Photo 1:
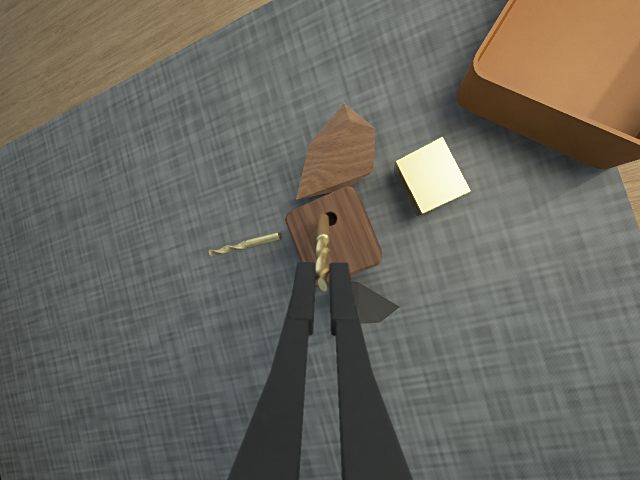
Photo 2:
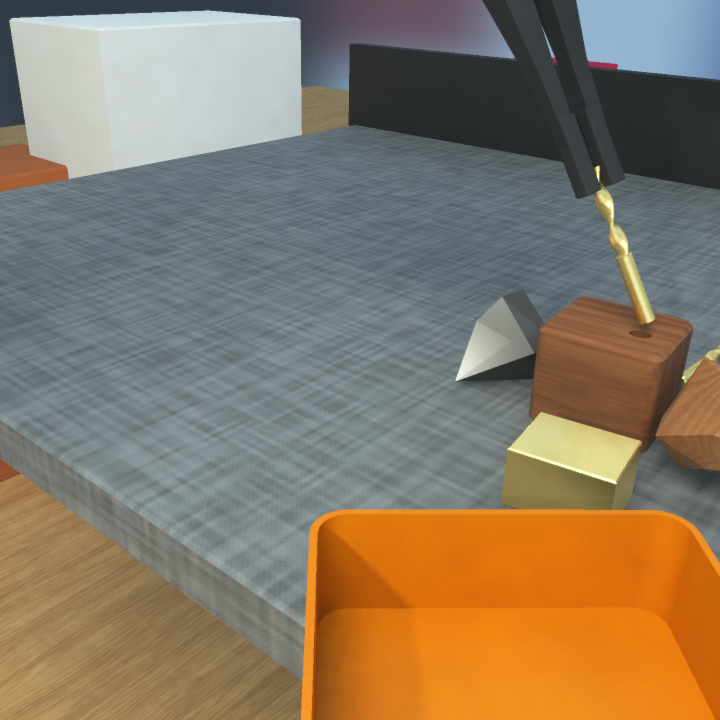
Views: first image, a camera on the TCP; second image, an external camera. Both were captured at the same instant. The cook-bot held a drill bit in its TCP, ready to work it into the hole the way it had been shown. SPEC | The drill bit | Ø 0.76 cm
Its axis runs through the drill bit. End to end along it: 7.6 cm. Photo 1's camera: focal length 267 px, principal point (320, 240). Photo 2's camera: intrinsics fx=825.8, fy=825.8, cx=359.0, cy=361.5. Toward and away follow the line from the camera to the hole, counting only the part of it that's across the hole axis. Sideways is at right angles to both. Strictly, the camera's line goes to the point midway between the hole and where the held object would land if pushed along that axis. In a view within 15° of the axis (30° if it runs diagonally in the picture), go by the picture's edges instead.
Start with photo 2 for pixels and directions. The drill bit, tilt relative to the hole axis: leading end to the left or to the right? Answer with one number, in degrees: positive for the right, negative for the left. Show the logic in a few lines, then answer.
Leading end at (648, 322)
50 mm back along its center line: (611, 221)
If it were straight, that would be at (667, 217)
The difference has a component of 55.4 px to the left
At about 2.34 px/mm, that's 55.4 / 2.34 = 23.7 mm
Its rear end leans asin(23.7 / 50) = 28° that way, so its leading end points to the right
Answer: +28

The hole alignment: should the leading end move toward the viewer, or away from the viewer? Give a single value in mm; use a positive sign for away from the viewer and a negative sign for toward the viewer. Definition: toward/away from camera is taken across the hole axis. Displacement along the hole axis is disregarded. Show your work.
Leading end at (648, 322), hole at (640, 333)
Gap along the axis ≈ 4.8 mm
Pushed straight in, it lands at (646, 331)
Its miss has a component of 2.3 px away from the viewer
Scale that way ≈ 0.82 px/mm
Offset = 2.3 / 0.82 = 2.8 mm
Answer: -2.8

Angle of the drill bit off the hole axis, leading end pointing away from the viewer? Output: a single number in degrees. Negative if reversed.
-7
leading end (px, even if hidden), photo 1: (323, 218)
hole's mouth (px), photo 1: (329, 218)
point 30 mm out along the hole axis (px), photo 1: (319, 215)
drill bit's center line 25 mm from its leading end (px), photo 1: (323, 234)
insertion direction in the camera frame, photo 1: [0.23, -0.01, 0.97]
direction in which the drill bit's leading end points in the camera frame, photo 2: [0.39, 0.91, 0.15]
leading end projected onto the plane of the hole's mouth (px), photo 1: (324, 218)

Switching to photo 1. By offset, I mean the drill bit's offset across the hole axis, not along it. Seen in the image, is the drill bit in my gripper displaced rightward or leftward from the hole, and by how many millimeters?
Leftward, 3.7 mm
